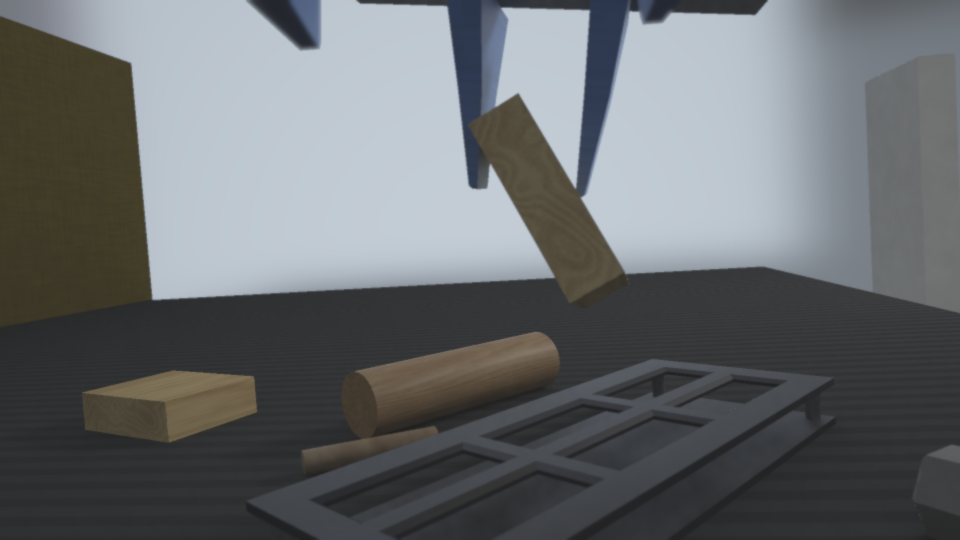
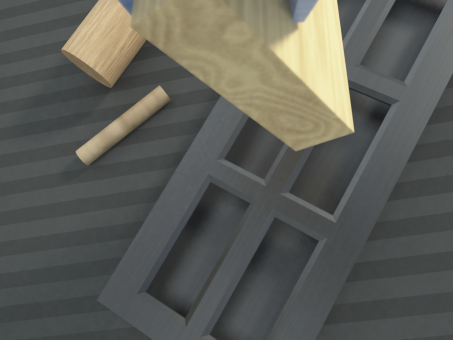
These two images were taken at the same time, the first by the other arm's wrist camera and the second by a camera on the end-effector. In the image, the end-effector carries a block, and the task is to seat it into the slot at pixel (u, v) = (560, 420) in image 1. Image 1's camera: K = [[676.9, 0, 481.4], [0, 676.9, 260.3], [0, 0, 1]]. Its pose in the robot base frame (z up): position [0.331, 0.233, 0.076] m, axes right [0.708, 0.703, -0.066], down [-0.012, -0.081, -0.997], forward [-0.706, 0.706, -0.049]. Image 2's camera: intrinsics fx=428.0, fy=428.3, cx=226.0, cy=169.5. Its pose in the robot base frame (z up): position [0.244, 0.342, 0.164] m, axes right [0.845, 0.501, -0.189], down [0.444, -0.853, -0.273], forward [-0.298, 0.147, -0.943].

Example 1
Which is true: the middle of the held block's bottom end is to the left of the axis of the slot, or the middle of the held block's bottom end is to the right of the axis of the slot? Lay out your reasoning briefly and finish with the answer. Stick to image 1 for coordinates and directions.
Leading end at [602, 292], slot at [560, 420]
Gap along the axis ≈ 39.0 mm
Pushed straight in, it lands at [610, 425]
Its miss has a component of 49.8 px to the right
Scale that way ≈ 3.4 px/mm
Offset = 49.8 / 3.4 = 14.6 mm
=> right

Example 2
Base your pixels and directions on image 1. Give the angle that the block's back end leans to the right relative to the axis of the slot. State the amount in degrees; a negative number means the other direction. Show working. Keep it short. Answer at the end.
Leading end at [602, 292]
50 mm back along its center line: [519, 149]
If it were straight, that would be at [592, 118]
The difference has a component of 75.6 px to the left
At about 3.42 px/mm, that's 75.6 / 3.42 = 22.1 mm
Its back end leans asin(22.1 / 50) = 26° that way, so its leading end points to the right
=> -26

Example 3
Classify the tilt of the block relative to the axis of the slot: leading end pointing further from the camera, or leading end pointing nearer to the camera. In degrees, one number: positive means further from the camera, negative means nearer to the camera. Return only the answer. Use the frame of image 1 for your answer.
-12

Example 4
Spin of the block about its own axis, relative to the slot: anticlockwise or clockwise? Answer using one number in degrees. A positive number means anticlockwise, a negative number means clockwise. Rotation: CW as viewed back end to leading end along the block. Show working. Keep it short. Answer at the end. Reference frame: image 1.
Across its leading end, its midline runs from [578, 306] to [627, 278]
Matched to the slot, that would run from [583, 304] to [622, 279]
So it's rolled about 34° anticlockwise
=> 34

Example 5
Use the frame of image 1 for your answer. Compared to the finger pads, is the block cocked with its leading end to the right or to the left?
right

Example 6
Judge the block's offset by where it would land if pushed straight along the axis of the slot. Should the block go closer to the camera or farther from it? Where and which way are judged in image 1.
Farther
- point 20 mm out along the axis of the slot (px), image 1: [556, 355]
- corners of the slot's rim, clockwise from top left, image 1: [487, 435], [582, 400], [625, 407], [532, 446]
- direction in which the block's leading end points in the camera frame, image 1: [0.47, 0.86, -0.20]
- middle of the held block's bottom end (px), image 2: [317, 71]
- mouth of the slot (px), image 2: [273, 116]
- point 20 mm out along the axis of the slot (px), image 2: [268, 92]
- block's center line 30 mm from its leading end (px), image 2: [255, 4]
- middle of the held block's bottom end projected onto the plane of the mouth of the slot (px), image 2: [316, 124]
